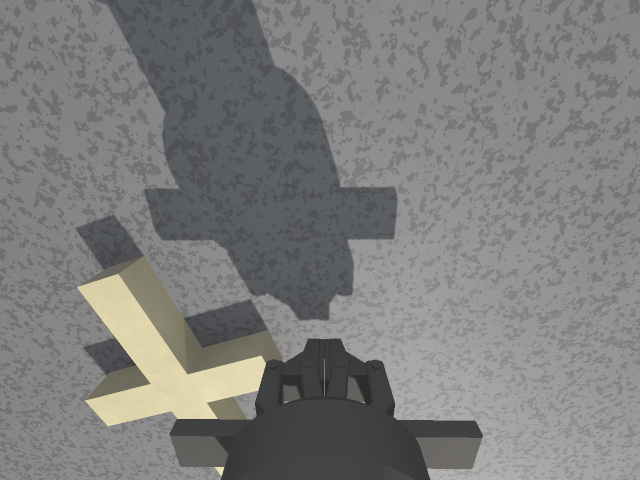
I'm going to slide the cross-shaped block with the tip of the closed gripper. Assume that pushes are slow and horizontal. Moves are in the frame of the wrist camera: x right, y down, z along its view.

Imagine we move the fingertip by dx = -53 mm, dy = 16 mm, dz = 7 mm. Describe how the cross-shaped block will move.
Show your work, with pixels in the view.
The push goes from (324, 350) to (227, 374).
In the view, it goes mostly left.
The center of mass is at (187, 378). Projected to the push's height, it's at (183, 386).
The push's line passes through the center of mass.
Pushing left, through the center of mass, slides it with almost no turn.
Answer: It slides along with almost no turn.
